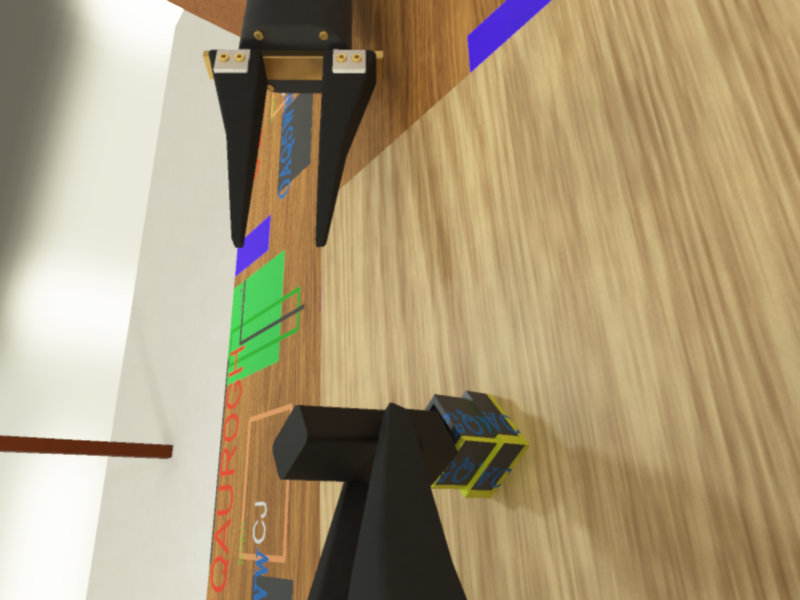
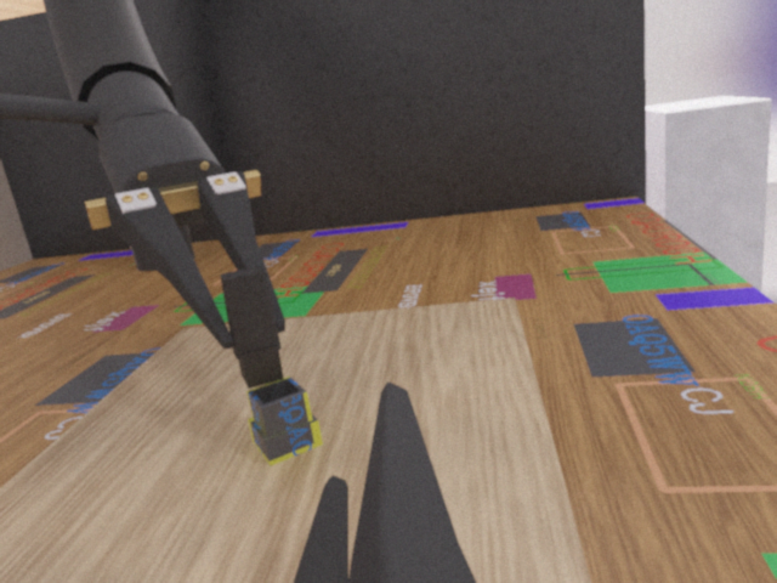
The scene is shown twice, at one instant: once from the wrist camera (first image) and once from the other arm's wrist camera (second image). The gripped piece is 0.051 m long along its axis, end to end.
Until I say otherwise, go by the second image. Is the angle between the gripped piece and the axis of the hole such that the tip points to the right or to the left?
Left
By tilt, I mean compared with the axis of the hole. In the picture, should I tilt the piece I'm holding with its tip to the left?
No
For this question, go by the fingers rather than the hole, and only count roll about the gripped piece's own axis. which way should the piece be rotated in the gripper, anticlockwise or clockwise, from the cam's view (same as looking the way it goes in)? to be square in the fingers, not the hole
anticlockwise
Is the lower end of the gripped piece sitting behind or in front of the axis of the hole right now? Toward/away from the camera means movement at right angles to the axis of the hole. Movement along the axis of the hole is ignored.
Behind
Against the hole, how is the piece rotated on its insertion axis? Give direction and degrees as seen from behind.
Clockwise 5.9°
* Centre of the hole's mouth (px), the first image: x=432, y=440
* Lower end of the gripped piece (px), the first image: x=435, y=448
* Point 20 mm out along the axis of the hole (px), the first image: x=384, y=436
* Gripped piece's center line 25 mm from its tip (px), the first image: x=369, y=445
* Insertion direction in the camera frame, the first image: [0.79, 0.20, 0.58]
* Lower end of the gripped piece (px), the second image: x=262, y=378
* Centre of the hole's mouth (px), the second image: x=276, y=390
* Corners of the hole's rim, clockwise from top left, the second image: x=252, y=390, x=287, y=378, x=300, y=390, x=264, y=404
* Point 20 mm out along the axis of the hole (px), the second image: x=267, y=351
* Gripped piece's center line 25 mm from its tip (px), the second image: x=253, y=327
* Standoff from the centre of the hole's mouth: 5.0 mm
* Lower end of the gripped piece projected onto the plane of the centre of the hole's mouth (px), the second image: x=264, y=387
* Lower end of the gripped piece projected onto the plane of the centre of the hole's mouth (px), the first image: x=447, y=449
